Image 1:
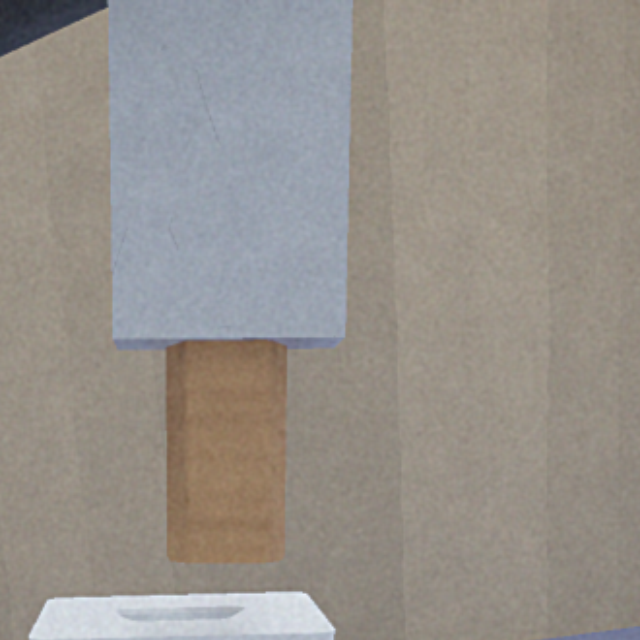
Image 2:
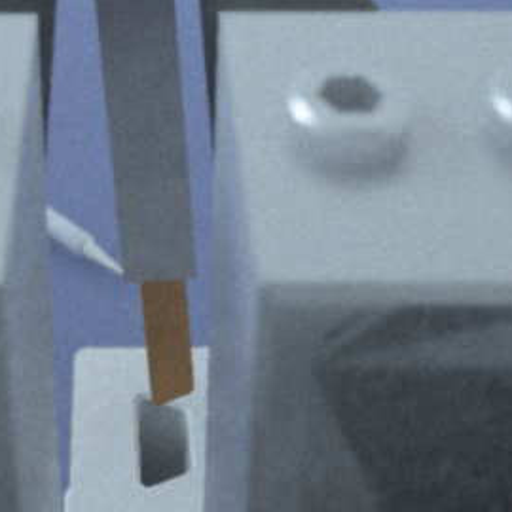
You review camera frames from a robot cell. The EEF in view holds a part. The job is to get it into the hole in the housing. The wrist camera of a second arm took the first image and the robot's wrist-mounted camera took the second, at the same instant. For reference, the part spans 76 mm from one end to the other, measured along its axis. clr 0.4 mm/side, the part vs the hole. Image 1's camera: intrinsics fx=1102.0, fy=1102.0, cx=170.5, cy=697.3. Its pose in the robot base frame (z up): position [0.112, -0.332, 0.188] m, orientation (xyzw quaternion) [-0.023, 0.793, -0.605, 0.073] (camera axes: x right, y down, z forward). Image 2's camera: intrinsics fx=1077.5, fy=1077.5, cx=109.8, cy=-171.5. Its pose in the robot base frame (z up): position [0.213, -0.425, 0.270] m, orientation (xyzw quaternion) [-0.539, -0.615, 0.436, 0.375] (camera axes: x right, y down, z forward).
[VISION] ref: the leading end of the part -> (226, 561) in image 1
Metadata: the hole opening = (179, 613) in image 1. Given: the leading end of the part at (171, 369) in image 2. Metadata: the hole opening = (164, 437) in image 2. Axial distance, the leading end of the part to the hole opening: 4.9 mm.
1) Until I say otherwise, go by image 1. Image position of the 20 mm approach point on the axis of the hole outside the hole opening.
(174, 391)

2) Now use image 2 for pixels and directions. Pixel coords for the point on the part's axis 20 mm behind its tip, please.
(157, 211)

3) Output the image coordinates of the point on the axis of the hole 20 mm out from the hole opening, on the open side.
(166, 280)

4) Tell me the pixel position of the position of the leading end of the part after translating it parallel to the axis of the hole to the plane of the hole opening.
(171, 405)

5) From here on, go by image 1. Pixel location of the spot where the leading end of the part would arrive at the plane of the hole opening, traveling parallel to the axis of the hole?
(227, 614)

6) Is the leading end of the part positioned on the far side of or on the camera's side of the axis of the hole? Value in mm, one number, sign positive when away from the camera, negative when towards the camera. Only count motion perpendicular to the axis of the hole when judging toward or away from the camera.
-0.9

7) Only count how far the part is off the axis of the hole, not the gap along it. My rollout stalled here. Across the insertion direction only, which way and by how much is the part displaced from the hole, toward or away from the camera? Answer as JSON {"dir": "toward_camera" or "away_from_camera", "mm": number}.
{"dir": "toward_camera", "mm": 0.9}

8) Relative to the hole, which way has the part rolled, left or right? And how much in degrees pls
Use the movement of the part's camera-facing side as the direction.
1° left

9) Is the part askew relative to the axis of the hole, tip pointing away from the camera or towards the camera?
towards

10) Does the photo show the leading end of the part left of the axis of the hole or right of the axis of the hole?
right

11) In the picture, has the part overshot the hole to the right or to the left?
It has overshot to the right.

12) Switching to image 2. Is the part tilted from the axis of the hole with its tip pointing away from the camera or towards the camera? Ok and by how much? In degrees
1° towards
